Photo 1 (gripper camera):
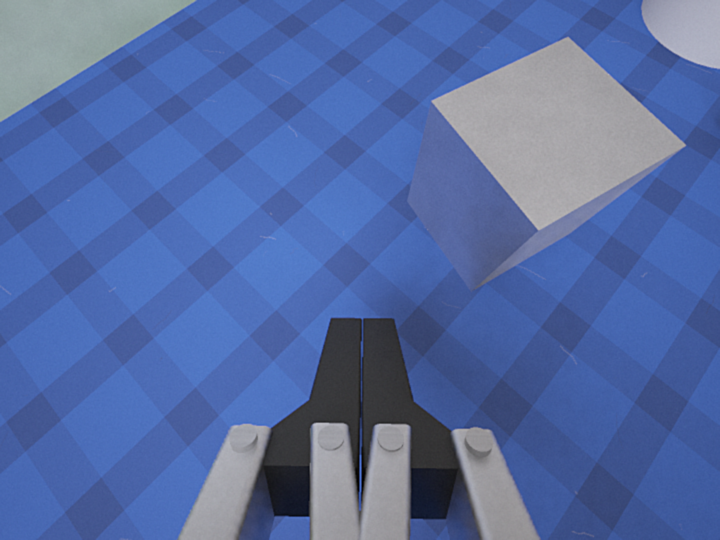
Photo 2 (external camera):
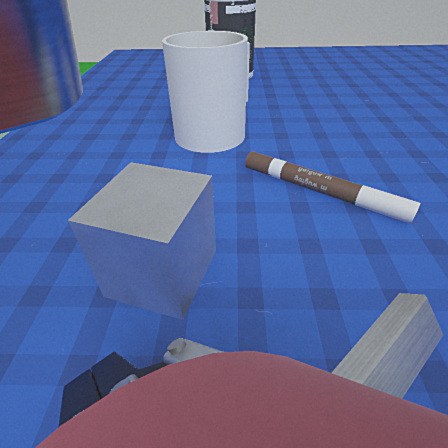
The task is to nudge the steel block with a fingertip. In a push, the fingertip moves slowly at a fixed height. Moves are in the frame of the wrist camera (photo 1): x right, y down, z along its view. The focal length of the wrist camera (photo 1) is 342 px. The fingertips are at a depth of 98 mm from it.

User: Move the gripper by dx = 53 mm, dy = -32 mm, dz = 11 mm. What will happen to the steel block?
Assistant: It slides, and turns counterclockwise by about 20° (seen from above).

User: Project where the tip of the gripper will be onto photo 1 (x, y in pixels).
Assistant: (529, 232)

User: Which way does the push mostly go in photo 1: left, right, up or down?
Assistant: right

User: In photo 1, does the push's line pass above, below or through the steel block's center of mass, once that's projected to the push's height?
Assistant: Below it

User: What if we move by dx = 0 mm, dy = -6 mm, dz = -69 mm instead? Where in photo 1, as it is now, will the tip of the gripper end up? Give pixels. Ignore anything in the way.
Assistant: (367, 437)

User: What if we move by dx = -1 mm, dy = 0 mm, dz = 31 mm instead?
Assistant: (359, 323)

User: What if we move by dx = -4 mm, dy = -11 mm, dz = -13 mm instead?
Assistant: (347, 306)

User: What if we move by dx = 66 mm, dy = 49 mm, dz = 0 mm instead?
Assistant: (594, 512)
